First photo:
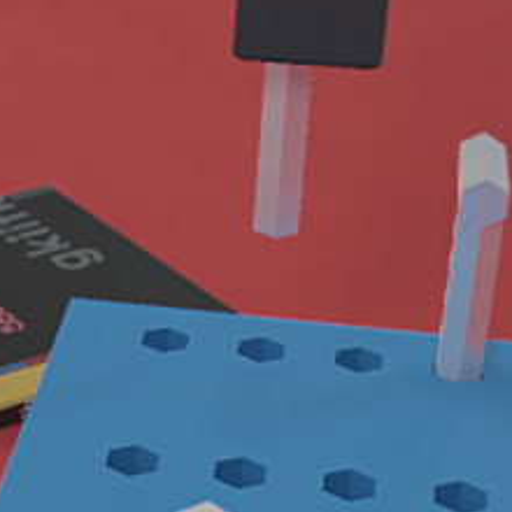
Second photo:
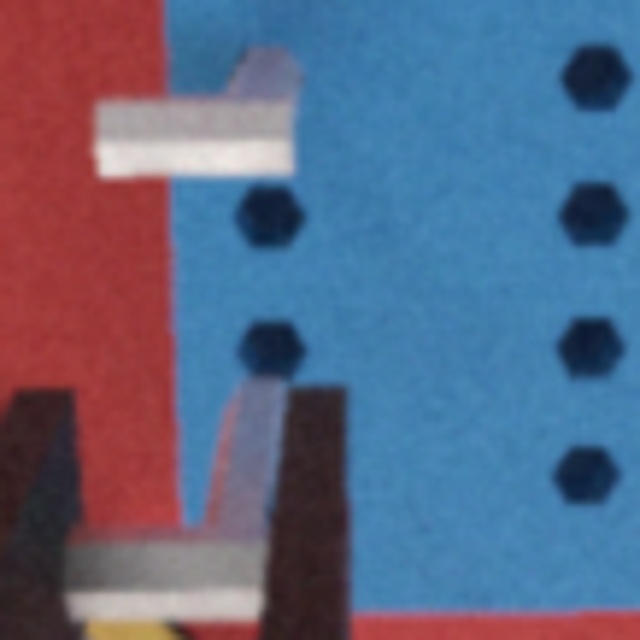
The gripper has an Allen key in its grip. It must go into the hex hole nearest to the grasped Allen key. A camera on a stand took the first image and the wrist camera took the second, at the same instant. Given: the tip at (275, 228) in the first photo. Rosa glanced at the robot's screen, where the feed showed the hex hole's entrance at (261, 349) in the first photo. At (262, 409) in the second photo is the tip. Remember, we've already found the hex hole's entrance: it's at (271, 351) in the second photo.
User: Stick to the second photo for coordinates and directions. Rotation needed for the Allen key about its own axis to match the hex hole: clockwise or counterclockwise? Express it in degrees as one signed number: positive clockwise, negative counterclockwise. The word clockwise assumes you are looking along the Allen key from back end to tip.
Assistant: 1

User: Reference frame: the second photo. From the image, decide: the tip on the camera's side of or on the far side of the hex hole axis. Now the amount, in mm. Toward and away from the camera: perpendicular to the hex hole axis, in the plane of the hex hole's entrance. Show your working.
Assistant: The second photo: tip at (262, 409), hex hole at (271, 351)
The first photo: tip at (275, 228), hex hole at (261, 349)
Let g be the gap along the axis, d the offset away from the second photo's camera, and s the offset to the right in the second photo
s ≈ 0.0 mm
In the second photo it looks 4.7 mm out along the axis: 0.31 g + 0.95 d = 4.7
In the first photo it looks 14.9 mm out along the axis: 0.87 g + 0.1 d - 0.48 s = 14.9
Solving: g = 17.2 mm, d = -0.7 mm
=> Camera's side, 0.7 mm
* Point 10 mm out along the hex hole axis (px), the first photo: (266, 280)
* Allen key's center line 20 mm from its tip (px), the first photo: (288, 75)
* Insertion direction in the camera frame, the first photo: [-0.01, 0.87, 0.49]
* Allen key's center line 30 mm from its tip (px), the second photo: (241, 561)
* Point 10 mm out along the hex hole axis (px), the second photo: (266, 387)
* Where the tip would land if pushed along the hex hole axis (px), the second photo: (272, 345)
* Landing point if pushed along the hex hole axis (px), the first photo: (266, 350)
